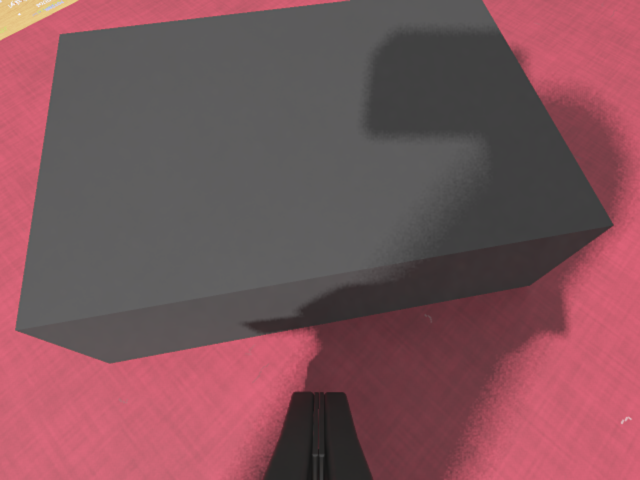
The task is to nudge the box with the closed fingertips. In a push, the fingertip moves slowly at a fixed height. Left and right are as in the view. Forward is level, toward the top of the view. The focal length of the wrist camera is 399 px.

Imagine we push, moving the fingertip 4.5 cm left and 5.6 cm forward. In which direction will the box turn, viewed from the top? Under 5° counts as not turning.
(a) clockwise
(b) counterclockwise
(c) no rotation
a

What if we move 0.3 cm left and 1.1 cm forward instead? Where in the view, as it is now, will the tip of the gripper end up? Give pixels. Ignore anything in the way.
[310, 383]
